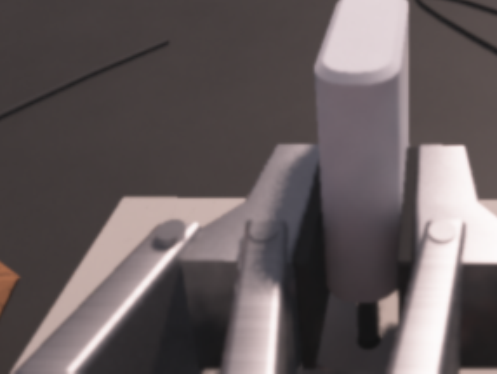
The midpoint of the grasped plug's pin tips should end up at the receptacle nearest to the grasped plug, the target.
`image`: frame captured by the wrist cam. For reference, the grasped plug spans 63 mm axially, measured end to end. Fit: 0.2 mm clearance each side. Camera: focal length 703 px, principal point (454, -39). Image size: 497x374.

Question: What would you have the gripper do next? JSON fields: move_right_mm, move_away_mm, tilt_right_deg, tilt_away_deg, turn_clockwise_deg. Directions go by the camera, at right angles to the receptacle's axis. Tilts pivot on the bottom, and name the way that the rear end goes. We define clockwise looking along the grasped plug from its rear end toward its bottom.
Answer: {"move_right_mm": 0.0, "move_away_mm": 0.1, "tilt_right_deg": 0, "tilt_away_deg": 0, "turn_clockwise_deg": 0}

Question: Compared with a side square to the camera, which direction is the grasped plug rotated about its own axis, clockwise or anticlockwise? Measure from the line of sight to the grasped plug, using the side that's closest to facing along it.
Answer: clockwise

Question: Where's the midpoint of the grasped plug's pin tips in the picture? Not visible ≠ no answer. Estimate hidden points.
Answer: (373, 296)

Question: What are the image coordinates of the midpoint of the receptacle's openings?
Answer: (373, 301)

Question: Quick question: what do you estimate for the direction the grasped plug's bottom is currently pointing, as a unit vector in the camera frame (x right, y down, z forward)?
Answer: [-0.02, 0.94, 0.34]

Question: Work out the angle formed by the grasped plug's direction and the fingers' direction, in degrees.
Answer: 91

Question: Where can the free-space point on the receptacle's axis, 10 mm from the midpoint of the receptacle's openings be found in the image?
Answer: (372, 264)

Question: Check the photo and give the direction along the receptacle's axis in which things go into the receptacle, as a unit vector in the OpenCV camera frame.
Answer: [-0.02, 0.94, 0.35]

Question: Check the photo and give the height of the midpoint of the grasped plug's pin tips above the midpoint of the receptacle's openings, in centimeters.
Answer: 0.16

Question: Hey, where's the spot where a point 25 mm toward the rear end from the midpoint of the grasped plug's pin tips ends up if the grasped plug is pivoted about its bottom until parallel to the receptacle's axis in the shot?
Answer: (370, 199)

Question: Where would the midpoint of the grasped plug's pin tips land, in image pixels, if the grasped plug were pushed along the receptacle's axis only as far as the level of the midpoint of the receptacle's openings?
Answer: (373, 301)

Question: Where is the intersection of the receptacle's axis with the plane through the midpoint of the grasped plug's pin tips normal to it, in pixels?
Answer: (373, 295)
